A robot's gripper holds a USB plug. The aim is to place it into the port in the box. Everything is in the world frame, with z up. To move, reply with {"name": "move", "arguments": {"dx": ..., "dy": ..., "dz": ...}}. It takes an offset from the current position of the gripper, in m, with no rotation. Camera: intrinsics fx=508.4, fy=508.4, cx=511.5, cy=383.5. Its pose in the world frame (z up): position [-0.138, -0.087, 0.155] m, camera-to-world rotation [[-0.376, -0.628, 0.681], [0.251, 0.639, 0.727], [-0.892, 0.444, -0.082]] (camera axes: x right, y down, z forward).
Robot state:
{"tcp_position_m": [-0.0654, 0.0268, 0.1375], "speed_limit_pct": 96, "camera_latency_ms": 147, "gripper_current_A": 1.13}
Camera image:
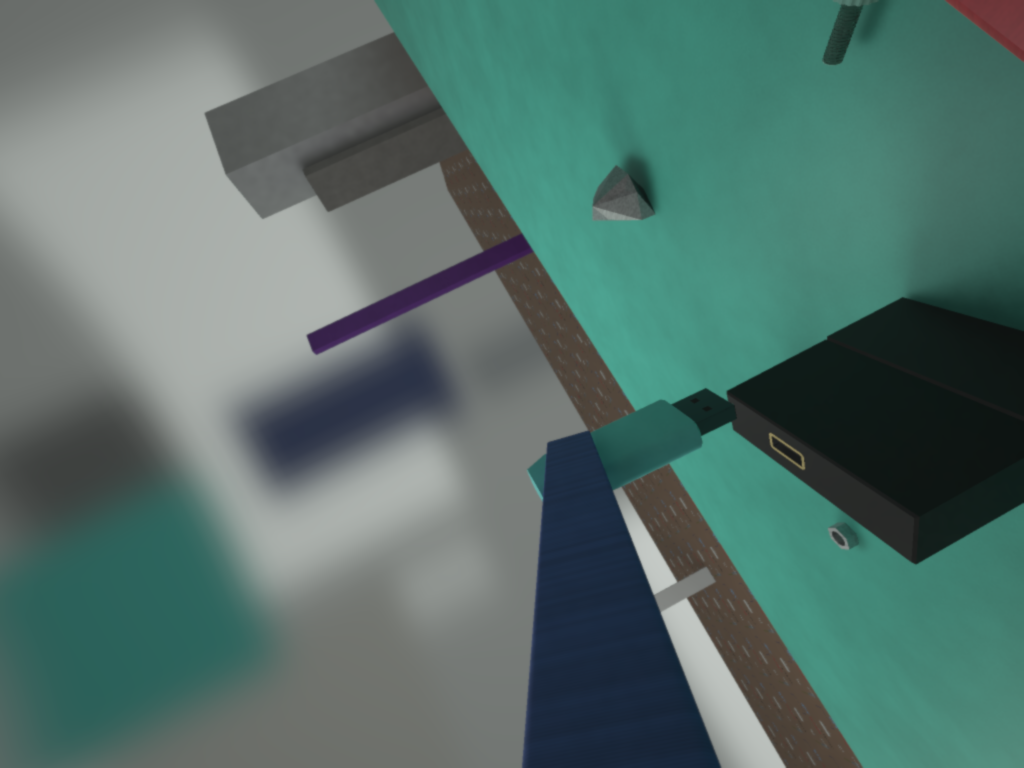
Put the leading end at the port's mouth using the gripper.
{"name": "move", "arguments": {"dx": -0.0049, "dy": 0.0348, "dz": -0.0216}}
